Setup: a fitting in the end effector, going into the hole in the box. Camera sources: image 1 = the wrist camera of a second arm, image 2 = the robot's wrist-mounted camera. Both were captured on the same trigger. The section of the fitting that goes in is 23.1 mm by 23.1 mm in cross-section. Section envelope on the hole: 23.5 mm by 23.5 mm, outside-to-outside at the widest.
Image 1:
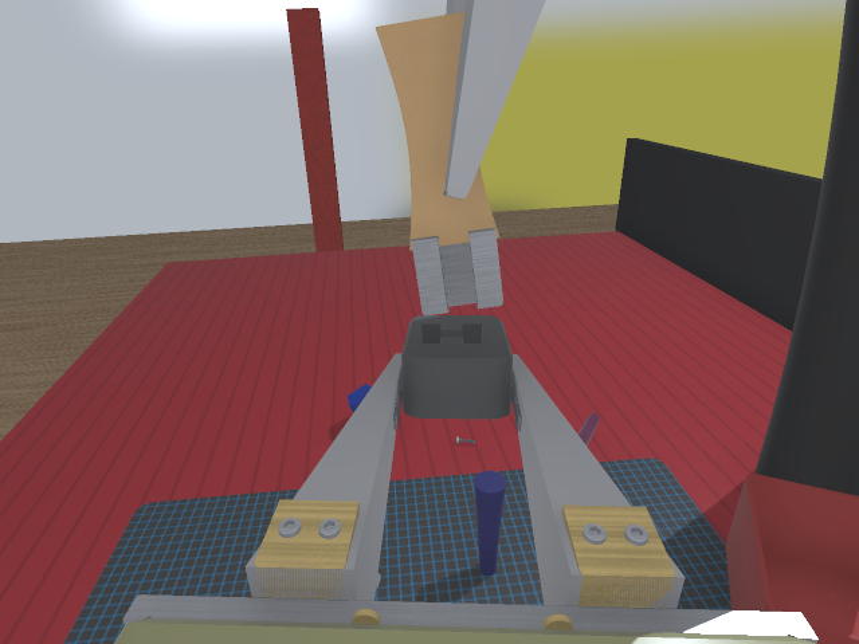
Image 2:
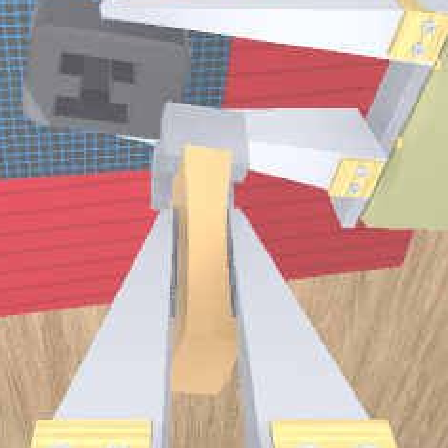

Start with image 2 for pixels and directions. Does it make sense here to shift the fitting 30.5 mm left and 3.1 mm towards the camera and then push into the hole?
Not yet. Tilt the fitting's tail end 3.1° right and 7.3° towards the camera, pivoting on its tip. Then make that move, and guide it straight in.
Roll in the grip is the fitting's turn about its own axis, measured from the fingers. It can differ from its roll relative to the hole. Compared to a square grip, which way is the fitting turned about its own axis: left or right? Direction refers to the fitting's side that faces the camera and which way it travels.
right
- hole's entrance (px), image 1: [451, 331]
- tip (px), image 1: [462, 301]
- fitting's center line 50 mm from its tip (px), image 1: [439, 128]
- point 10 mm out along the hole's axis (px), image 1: [451, 305]
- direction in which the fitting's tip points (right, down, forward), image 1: [0.14, 0.95, 0.27]
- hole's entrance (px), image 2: [95, 91]
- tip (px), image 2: [196, 133]
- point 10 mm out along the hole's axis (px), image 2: [94, 109]
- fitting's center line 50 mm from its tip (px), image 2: [199, 272]
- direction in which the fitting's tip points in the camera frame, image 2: [0.02, -0.72, 0.69]
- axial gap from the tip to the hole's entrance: 20.1 mm
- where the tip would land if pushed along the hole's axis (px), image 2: [192, 96]
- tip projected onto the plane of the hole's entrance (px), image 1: [461, 362]
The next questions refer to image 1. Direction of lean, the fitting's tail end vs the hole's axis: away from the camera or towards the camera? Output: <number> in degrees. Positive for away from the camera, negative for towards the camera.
1.6
